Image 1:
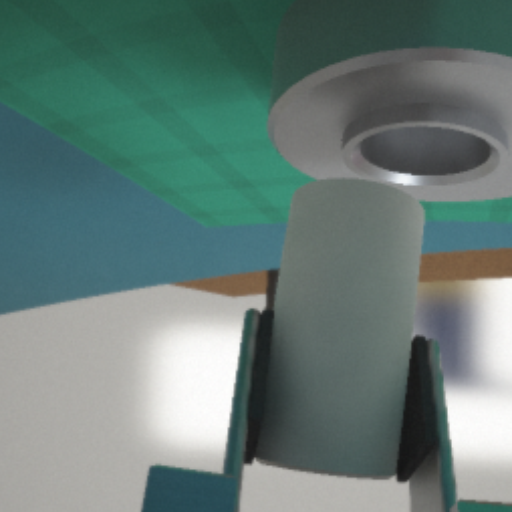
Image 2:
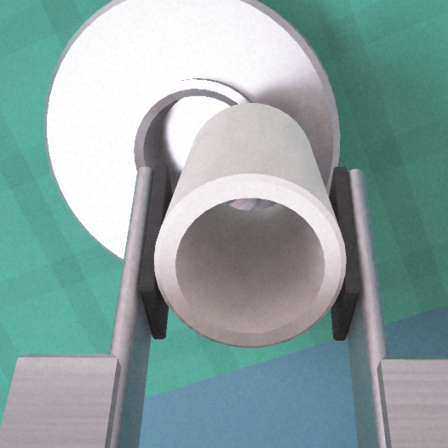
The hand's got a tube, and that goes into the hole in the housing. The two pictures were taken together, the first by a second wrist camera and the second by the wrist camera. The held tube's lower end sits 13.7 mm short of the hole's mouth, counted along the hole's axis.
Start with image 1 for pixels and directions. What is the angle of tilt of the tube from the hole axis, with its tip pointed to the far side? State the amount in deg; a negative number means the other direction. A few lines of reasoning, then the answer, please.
If it were straight, the tube would be seen about 72° from end-on
It's seen about 66° from end-on
Its tail end leans 72 - 66 = 6° to the near side, so its tip points to the far side
So: 6
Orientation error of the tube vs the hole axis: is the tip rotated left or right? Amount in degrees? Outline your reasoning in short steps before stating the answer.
Tip at [357, 208]
50 mm back along its center line: [327, 441]
If it were straight, that would be at [349, 441]
The difference has a component of 19.9 px left
At about 4.86 px/mm, that's 19.9 / 4.86 = 4.1 mm
Its tail end leans asin(4.1 / 50) = 5° that way, so its tip points right
So: 5 deg right
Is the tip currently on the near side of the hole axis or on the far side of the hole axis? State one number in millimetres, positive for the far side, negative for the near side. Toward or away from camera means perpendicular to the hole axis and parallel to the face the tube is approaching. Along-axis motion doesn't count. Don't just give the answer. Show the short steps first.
Image 1: tip at [357, 208], hole at [425, 159]
Image 2: tip at [251, 165], hole at [198, 156]
Let g be the gap along the axis, d the offset away from image 1's camera, and s the offset to the right in image 1
s ≈ -14.8 mm
In image 1 it looks 10.9 mm out along the axis: 0.91 g + 0.4 d + 0.03 s = 10.9
In image 2 it looks 9.9 mm across the axis (down is positive): -0.88 d - 0.47 s = 9.9
Solving: g = 13.9 mm, d = -3.3 mm
So: -3.3
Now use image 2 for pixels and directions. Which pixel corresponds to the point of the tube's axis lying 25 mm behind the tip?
[250, 201]
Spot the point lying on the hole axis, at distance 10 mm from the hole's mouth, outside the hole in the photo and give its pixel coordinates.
[190, 164]
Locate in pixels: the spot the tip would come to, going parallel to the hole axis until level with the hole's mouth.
[257, 154]
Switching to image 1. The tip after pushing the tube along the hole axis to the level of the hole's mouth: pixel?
[359, 152]
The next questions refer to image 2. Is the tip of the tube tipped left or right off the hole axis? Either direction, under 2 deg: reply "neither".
left
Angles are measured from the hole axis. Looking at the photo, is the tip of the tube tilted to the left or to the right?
To the left.
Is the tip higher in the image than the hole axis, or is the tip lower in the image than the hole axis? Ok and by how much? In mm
0.7 mm higher
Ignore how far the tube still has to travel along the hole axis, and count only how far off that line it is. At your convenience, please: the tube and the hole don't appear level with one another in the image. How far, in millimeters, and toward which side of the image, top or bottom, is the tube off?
Toward the top, 0.7 mm
